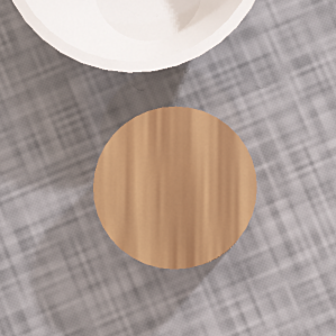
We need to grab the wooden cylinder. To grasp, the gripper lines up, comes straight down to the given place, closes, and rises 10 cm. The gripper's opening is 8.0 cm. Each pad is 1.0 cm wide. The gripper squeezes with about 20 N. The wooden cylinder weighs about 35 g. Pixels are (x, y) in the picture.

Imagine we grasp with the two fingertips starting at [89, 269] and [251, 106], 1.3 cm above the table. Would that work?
Yes
